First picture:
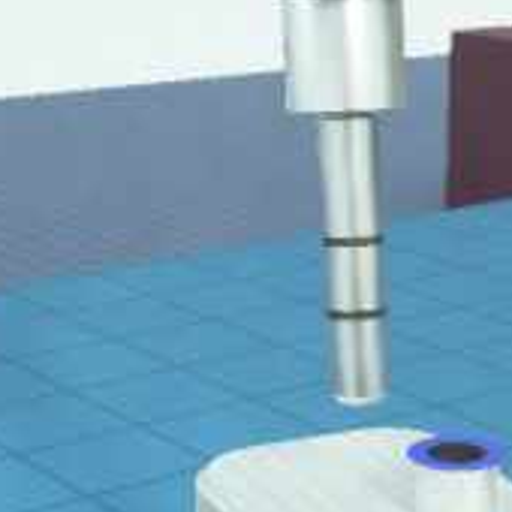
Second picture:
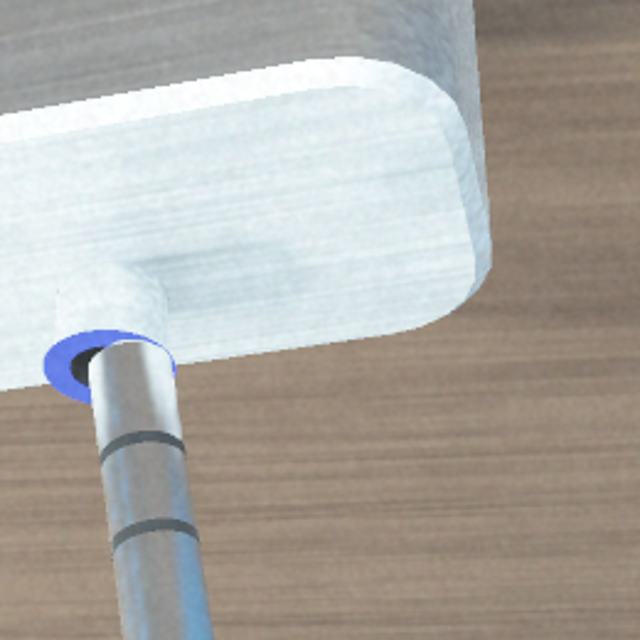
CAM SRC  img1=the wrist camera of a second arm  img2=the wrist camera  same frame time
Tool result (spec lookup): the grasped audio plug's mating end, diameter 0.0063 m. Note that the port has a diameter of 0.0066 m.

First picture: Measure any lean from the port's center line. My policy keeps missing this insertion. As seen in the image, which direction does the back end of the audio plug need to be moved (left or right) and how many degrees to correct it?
Right, 3.1 degrees

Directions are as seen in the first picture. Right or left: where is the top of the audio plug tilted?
left

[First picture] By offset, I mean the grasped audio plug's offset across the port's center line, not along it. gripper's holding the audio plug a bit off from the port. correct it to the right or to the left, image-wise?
to the right

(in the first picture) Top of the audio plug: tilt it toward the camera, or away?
Toward

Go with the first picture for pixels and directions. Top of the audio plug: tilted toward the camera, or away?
Away
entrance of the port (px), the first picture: [456, 453]
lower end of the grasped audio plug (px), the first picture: [360, 400]
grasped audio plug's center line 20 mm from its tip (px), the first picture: [351, 209]
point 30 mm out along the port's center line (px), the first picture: [464, 174]
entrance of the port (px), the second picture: [109, 368]
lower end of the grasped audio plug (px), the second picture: [128, 356]
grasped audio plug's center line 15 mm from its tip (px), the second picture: [152, 524]
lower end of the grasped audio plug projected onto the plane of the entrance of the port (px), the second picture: [130, 293]
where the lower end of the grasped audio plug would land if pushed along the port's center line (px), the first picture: [360, 452]
